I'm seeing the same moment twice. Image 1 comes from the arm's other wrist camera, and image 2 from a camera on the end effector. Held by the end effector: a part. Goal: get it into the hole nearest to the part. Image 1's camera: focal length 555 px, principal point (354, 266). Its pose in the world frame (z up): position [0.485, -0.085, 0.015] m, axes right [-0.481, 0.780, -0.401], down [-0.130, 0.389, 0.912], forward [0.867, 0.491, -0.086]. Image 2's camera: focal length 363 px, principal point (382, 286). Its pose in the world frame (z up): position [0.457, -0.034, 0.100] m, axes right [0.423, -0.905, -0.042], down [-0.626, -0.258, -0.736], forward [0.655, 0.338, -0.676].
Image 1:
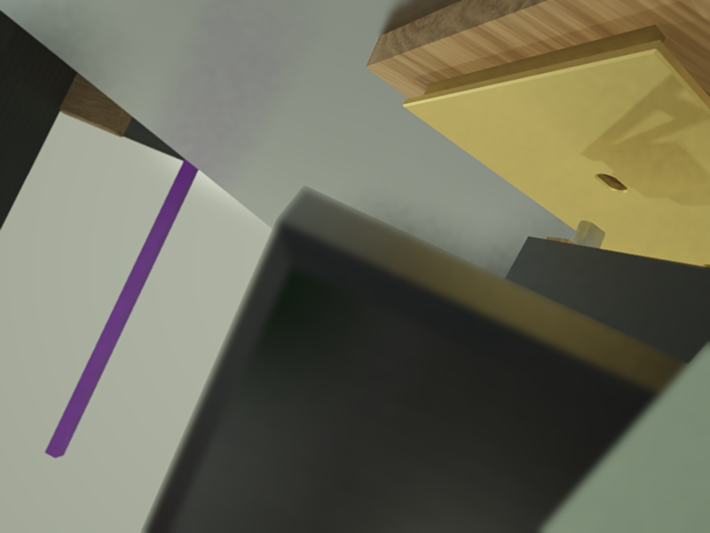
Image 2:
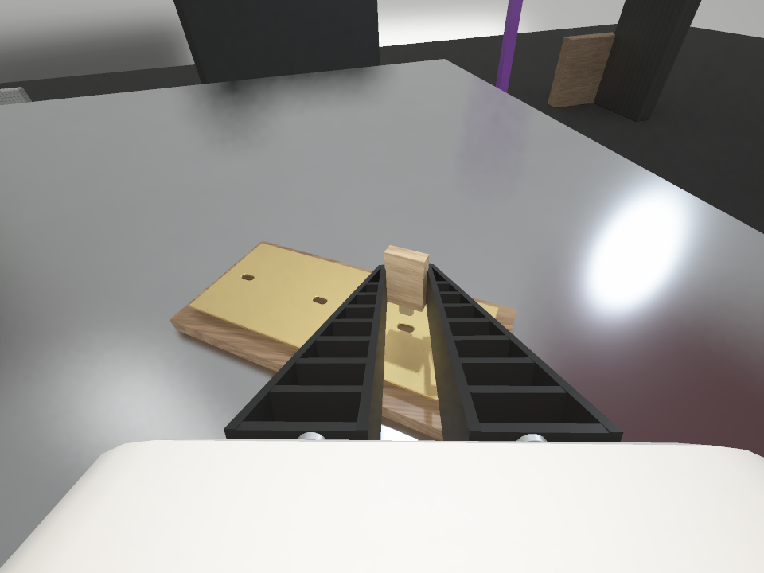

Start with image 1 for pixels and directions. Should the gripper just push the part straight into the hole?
Yes. It's lined up and straight, so guide it straight in.
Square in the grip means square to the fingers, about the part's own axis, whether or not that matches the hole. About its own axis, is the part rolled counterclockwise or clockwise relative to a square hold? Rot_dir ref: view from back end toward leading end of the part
clockwise
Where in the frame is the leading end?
(592, 227)
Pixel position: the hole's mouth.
(611, 183)
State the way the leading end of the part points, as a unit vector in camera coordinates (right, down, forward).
[0.40, -0.91, 0.09]
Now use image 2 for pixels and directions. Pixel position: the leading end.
(406, 312)
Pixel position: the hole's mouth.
(405, 327)
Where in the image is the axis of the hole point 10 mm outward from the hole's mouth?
(405, 313)
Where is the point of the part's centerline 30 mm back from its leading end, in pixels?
(406, 262)
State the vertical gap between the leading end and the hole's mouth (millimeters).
11 mm
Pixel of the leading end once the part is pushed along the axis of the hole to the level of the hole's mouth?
(406, 327)
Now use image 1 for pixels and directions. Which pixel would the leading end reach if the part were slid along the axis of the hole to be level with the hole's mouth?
(610, 183)
